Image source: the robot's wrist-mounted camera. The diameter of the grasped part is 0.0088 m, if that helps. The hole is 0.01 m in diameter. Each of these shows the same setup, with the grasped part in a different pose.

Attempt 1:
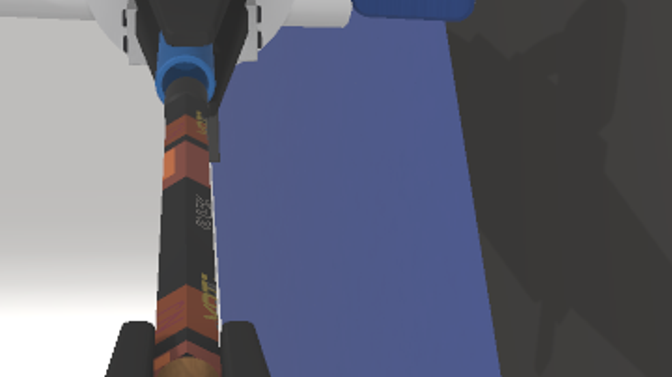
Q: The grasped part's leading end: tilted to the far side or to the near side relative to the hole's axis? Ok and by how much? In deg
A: near side, 0.1°
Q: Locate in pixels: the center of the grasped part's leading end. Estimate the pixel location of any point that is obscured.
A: (186, 96)

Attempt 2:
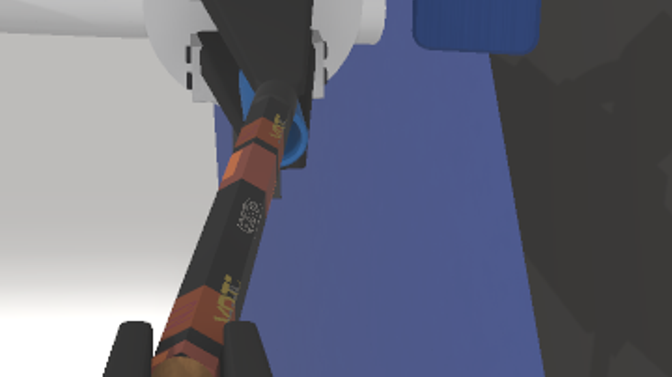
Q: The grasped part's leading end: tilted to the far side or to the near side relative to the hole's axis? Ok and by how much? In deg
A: far side, 2.1°
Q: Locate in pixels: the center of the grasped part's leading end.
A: (276, 99)
